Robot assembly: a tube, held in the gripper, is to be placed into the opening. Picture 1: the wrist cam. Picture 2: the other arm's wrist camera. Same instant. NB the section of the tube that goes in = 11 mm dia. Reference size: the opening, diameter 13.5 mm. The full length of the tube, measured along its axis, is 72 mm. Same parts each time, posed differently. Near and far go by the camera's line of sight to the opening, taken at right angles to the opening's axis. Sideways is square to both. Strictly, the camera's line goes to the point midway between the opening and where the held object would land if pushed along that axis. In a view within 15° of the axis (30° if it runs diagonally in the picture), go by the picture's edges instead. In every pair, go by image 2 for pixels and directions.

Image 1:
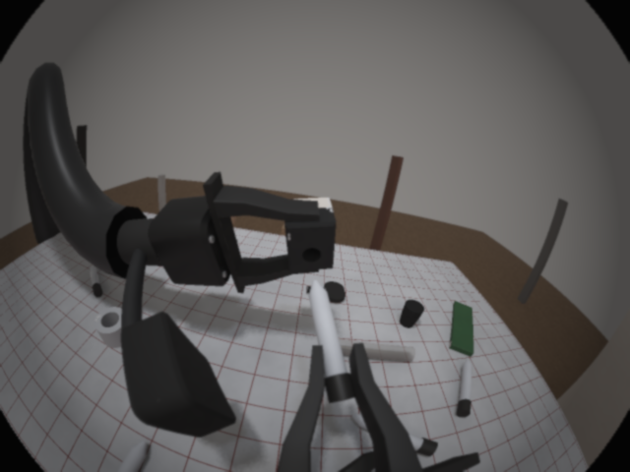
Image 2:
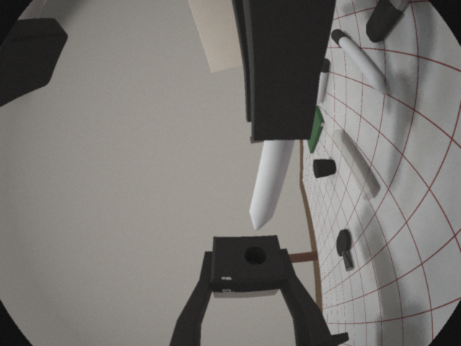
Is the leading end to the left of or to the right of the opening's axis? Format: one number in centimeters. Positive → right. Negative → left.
-0.24
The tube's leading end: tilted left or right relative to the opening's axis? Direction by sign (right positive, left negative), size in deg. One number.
-4.4
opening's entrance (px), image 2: x=255, y=255
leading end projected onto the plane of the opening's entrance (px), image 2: x=251, y=255
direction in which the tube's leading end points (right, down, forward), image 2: [-0.12, 0.90, 0.43]

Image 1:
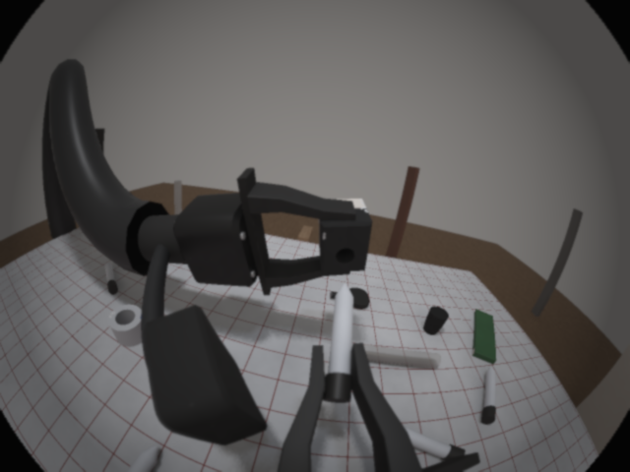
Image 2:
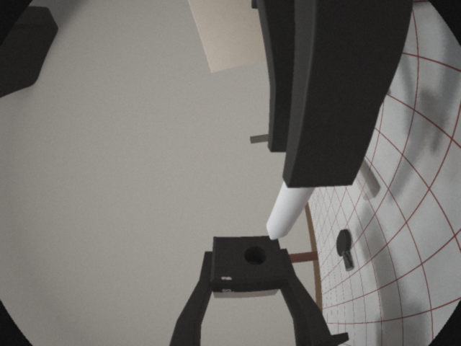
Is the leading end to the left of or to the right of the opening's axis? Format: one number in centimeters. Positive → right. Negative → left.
0.62
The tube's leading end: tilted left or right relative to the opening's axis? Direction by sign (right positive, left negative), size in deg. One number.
-6.0
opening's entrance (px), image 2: x=255, y=255
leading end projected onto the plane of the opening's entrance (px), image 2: x=265, y=258
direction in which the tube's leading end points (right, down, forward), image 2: [-0.07, 0.77, 0.64]

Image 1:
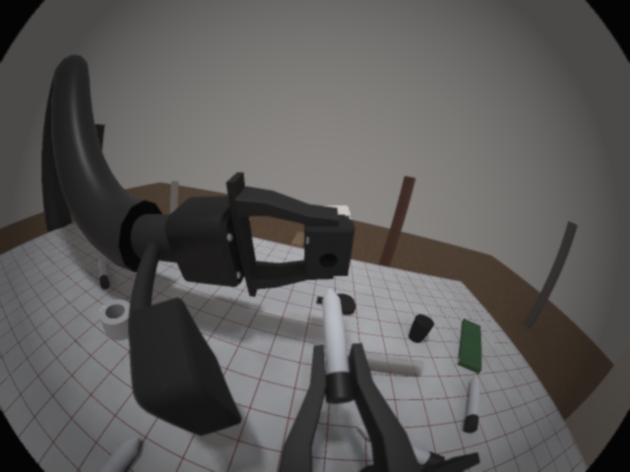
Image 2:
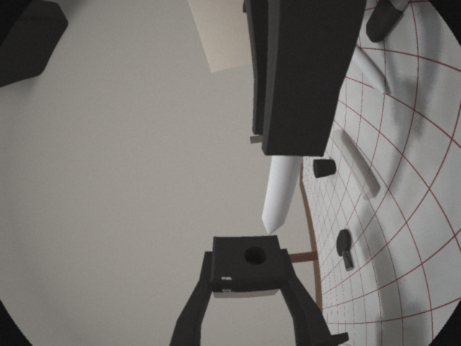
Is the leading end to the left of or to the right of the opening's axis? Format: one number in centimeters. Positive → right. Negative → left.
0.43
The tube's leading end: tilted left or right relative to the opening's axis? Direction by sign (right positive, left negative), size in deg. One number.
0.0
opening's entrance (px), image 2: x=255, y=255
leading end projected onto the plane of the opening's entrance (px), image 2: x=262, y=255
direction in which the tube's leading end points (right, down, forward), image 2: [-0.01, 0.86, 0.51]

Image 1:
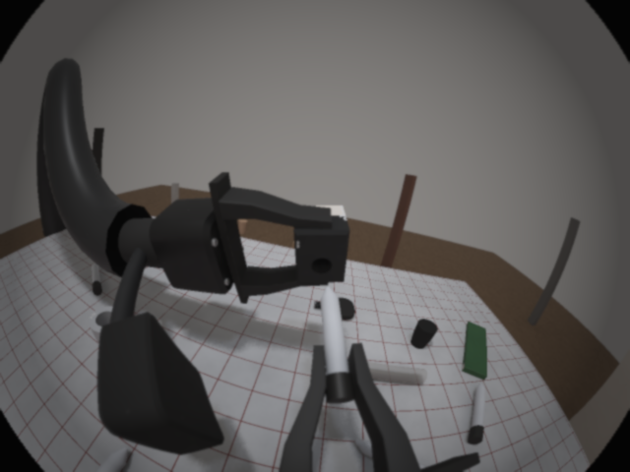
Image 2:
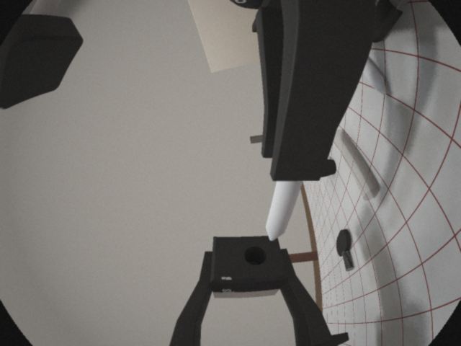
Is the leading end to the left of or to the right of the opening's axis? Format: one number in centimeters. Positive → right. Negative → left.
0.66
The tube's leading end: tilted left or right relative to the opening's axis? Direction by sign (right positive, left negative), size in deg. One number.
-1.2
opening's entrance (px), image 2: x=255, y=255
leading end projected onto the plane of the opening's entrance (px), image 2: x=268, y=249
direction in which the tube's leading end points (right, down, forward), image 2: [-0.04, 0.87, 0.49]

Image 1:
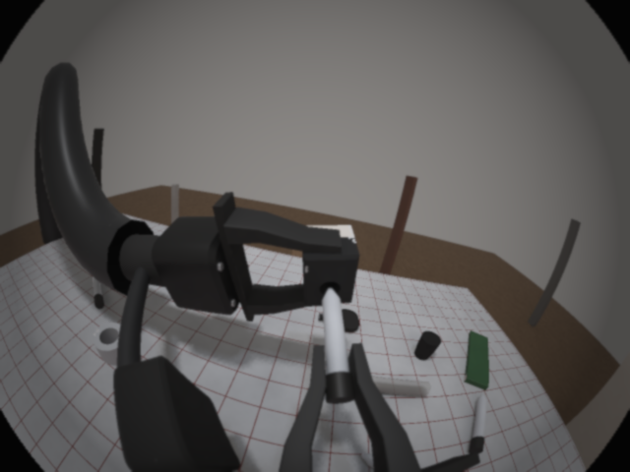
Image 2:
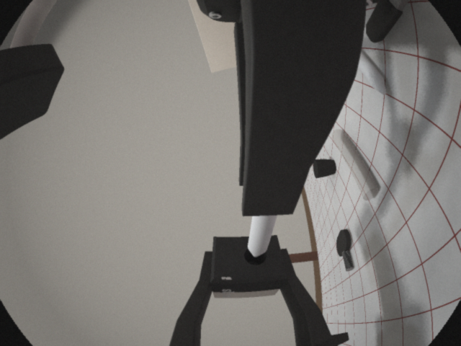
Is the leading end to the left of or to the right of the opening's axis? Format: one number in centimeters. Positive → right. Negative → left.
0.00
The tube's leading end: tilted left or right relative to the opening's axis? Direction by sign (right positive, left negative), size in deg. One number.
0.0
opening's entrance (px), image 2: x=255, y=255
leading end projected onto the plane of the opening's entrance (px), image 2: x=255, y=255
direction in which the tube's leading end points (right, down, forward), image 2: [-0.01, 0.86, 0.51]
